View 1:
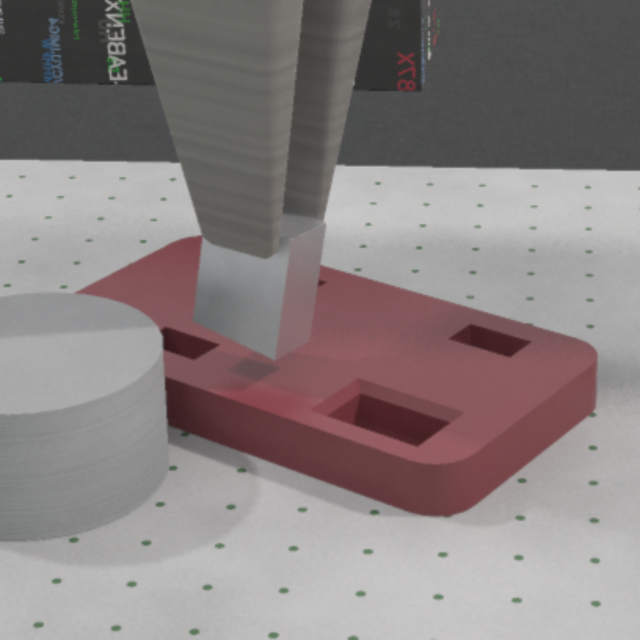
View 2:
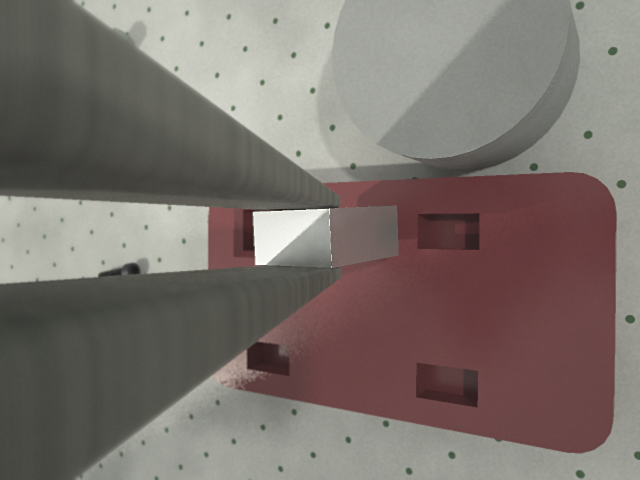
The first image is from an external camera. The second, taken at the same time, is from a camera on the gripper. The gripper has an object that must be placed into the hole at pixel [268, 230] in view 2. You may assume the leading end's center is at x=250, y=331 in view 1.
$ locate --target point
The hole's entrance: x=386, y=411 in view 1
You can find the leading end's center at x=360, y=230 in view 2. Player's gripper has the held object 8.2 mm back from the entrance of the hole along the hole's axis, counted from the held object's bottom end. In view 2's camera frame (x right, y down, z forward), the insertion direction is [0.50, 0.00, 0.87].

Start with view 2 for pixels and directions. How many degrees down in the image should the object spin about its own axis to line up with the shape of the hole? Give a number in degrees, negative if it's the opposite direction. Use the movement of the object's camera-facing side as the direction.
1.1

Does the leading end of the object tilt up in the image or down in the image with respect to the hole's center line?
Up

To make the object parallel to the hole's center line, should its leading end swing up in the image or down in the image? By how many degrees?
Down, 3.8°

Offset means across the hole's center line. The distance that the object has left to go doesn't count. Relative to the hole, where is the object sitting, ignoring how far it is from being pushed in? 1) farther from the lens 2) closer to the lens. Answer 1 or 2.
2

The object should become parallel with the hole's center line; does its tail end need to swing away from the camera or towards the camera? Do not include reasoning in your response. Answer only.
Towards
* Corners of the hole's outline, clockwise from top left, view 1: x=323, y=409, x=360, y=384, x=451, y=413, x=414, y=439
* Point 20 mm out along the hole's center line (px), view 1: x=385, y=319
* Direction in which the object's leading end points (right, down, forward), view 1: [-0.13, 0.93, 0.35]
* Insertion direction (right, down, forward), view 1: [0.03, 0.94, 0.33]
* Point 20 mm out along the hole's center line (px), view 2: x=224, y=229
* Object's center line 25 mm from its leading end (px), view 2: x=296, y=237
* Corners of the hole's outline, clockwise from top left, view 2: x=239, y=209, x=300, y=208, x=299, y=252, x=238, y=250
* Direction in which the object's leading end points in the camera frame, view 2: [0.62, -0.07, 0.79]
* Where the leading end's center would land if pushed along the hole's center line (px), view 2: x=373, y=231
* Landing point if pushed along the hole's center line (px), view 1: x=252, y=367
